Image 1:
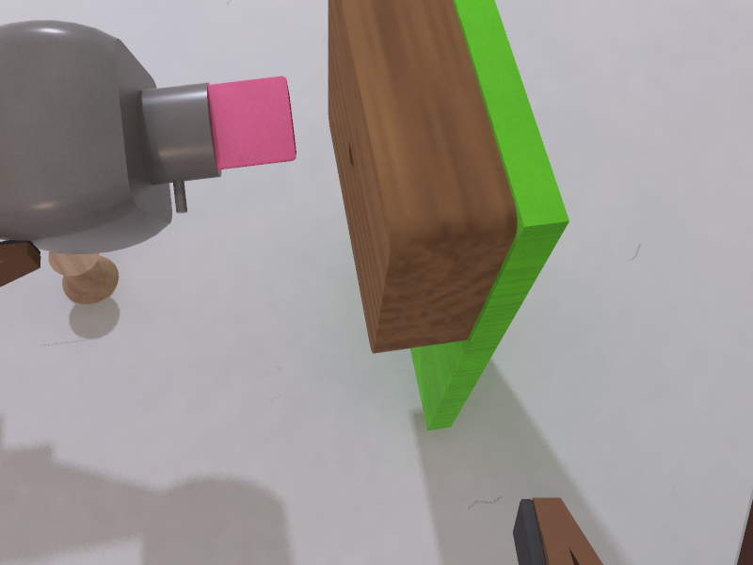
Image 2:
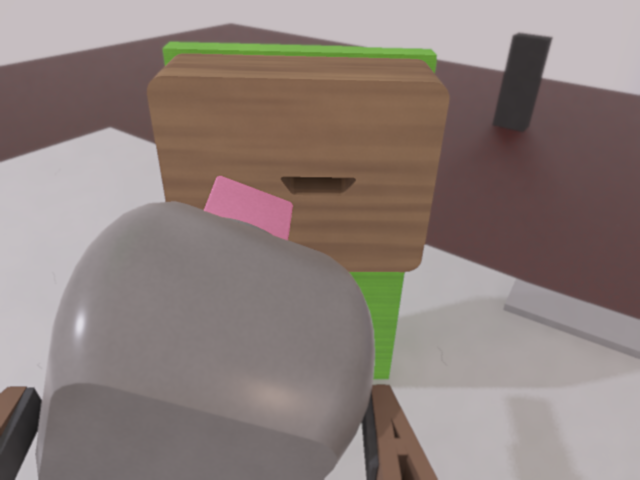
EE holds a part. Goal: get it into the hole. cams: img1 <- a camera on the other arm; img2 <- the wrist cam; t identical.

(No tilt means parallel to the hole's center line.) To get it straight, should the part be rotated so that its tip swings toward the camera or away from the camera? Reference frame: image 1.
Away from the camera

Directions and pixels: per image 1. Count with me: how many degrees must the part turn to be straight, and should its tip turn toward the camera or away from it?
6 degrees, away from the camera.

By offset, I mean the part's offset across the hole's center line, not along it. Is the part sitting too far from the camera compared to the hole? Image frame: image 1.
Yes

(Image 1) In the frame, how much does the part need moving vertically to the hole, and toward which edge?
19.0 mm, toward the bottom edge
